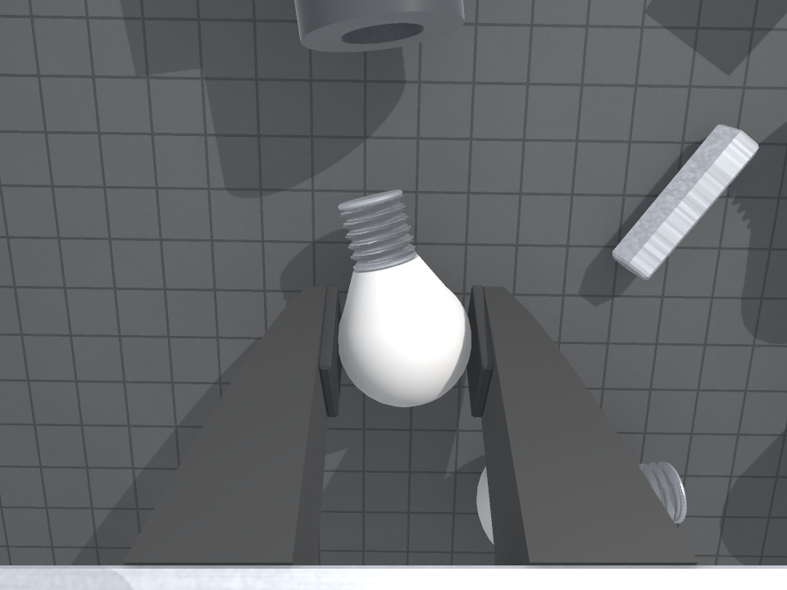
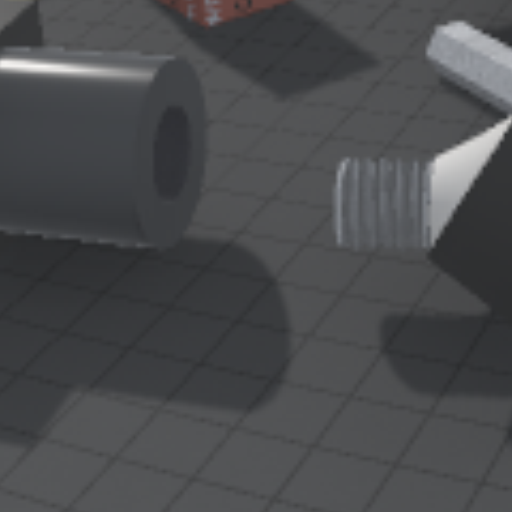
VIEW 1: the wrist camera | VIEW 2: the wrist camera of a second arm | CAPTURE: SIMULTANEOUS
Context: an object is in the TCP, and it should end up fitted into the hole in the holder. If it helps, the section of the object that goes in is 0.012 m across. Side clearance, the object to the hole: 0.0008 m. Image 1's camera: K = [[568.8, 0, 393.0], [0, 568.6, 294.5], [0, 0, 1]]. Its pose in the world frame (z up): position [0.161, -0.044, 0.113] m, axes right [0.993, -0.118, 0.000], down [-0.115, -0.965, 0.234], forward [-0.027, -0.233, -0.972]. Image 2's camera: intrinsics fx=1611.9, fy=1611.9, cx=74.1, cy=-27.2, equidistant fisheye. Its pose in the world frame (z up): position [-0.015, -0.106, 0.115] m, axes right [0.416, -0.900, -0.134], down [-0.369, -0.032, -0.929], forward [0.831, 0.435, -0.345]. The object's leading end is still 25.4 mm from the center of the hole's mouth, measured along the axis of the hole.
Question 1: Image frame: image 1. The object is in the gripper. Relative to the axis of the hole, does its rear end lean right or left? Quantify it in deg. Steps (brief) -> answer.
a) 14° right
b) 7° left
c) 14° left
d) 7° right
Leading end at (369, 197)
30 mm back along its center line: (408, 355)
If it were straight, that would be at (390, 358)
The difference has a component of 18.8 px right
At about 5.36 px/mm, that's 18.8 / 5.36 = 3.5 mm
Its rear end leans asin(3.5 / 30) = 7° that way, so its leading end points left
Final answer: d

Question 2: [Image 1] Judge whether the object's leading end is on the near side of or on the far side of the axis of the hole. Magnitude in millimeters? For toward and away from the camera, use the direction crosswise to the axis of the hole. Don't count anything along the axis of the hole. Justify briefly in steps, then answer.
Image 1: leading end at (369, 197), hole at (382, 34)
Image 2: leading end at (342, 203), hole at (172, 153)
Let g be the gap along the axis, d the offset away from image 1's camera, and s the offset to the right in image 1
s ≈ -5.4 mm
In image 1 it looks 25.3 mm out along the axis: 0.98 g + 0.19 d + 0.01 s = 25.3
In image 2 it looks 4.7 mm across the axis (down is positive): 0.88 d - 0.47 s = 4.7
Solving: g = 25.4 mm, d = 2.5 mm
Final answer: far side, 2.5 mm

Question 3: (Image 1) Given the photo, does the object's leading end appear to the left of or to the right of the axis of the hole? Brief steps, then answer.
Leading end at (369, 197), hole at (382, 34)
Gap along the axis ≈ 25.4 mm
Pushed straight in, it lands at (349, 41)
Its miss has a component of 33.3 px left
Scale that way ≈ 6.18 px/mm
Offset = 33.3 / 6.18 = 5.4 mm
Final answer: left

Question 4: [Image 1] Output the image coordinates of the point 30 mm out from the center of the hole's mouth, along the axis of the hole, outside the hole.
(403, 221)

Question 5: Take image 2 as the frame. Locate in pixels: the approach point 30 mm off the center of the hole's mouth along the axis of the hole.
(387, 169)

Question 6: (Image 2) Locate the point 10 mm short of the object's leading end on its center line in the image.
(419, 204)

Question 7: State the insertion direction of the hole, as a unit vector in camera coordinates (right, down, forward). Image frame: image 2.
[-0.90, -0.03, 0.44]

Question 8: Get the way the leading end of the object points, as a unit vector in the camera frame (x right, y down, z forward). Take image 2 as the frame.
[-0.94, 0.01, 0.34]

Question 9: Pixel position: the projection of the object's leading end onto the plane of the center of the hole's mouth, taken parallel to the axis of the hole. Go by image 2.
(159, 187)

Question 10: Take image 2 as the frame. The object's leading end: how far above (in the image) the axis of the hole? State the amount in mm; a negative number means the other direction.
-4.7
